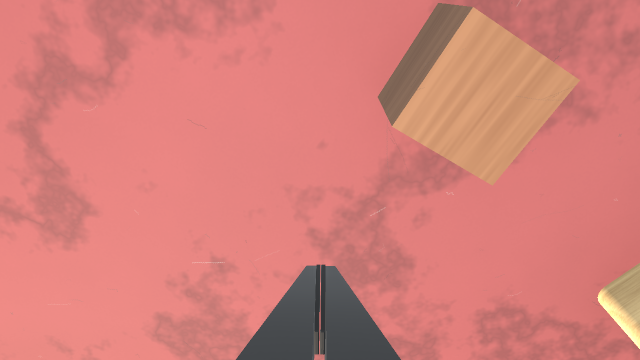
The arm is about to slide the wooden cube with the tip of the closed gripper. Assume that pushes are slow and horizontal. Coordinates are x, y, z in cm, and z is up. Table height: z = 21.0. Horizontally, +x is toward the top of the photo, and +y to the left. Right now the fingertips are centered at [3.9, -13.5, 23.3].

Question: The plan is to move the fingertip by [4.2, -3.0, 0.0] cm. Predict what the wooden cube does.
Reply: It slides along with almost no turn.

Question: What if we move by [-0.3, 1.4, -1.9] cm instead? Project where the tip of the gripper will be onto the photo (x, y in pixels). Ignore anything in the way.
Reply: [279, 246]

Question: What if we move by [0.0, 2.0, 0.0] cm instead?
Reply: [252, 274]
